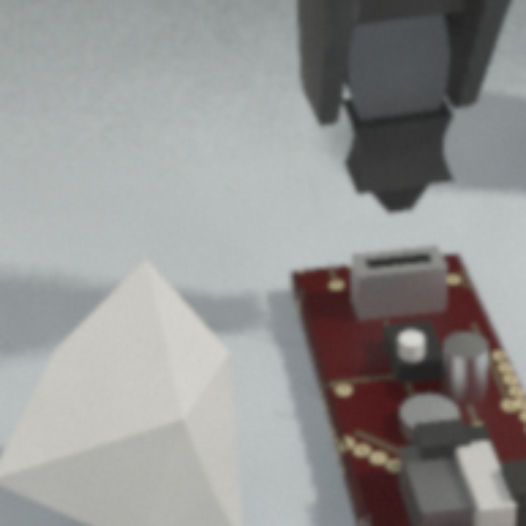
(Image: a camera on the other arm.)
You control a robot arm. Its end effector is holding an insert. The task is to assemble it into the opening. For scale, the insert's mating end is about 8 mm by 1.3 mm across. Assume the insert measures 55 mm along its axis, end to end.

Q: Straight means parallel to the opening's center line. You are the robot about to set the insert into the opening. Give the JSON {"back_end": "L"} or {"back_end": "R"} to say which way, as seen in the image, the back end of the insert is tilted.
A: {"back_end": "L"}

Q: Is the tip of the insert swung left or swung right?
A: It's swung right.

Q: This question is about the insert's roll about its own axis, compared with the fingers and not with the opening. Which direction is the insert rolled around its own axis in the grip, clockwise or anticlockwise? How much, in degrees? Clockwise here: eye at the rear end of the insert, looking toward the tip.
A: Clockwise, 6°

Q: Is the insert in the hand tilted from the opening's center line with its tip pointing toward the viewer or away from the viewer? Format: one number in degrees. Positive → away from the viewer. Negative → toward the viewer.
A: +1

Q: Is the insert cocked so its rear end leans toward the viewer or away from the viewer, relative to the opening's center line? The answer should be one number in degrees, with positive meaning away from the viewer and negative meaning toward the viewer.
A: -1

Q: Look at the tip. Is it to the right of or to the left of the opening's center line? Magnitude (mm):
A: 0.0 mm

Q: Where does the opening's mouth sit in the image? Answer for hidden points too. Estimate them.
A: [398, 260]

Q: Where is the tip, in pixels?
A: [399, 211]

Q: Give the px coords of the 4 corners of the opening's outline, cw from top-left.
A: [366, 260], [427, 253], [431, 261], [369, 267]

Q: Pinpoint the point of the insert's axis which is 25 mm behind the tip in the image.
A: [394, 45]

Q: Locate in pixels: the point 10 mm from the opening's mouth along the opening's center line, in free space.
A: [399, 198]

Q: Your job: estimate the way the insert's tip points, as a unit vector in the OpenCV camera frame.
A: [0.08, 0.86, 0.50]

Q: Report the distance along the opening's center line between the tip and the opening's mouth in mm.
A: 6.9 mm

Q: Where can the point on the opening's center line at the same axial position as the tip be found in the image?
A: [399, 218]

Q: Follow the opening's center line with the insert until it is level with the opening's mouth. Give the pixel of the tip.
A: [399, 253]
